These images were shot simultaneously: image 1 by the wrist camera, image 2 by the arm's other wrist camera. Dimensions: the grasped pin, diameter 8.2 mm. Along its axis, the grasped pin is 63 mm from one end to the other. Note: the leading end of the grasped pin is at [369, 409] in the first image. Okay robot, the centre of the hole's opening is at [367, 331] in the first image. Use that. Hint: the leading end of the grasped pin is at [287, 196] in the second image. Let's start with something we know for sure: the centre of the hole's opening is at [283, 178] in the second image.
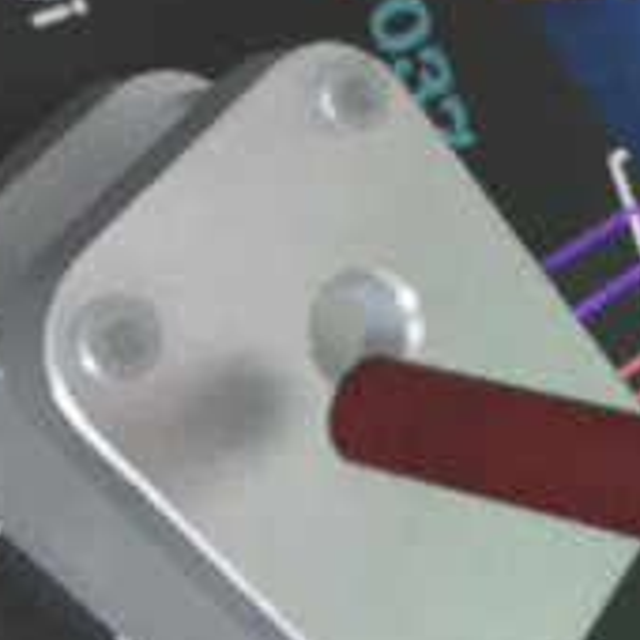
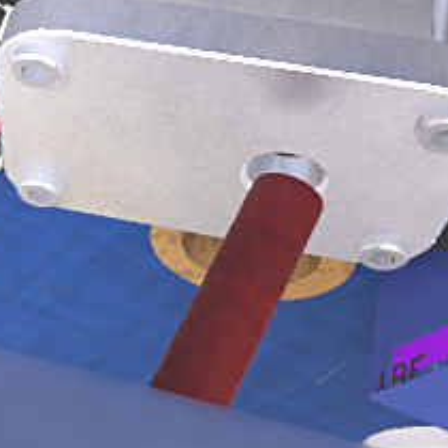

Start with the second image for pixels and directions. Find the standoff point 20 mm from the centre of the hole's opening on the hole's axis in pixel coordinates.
[260, 322]

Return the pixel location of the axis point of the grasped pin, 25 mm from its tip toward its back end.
[197, 379]

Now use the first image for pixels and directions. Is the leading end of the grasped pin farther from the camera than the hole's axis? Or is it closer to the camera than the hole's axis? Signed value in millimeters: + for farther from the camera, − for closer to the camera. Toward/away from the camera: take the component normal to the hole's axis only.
-6

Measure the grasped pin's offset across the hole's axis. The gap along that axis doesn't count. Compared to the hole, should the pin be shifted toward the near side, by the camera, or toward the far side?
Toward the far side, 6 mm.

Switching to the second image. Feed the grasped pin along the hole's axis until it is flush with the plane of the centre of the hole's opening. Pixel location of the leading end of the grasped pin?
[296, 140]

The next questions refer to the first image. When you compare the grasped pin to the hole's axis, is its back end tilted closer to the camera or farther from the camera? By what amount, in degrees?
Farther, 10.0°

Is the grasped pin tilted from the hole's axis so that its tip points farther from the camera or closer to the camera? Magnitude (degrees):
Closer, 10.0°

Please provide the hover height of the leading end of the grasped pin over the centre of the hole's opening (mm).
8 mm

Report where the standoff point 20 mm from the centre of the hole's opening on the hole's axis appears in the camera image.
[544, 328]

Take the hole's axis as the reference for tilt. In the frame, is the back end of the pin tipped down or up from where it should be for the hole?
down

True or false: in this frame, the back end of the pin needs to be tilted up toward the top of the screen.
True

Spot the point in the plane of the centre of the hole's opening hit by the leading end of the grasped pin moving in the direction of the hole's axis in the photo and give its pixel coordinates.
[302, 407]
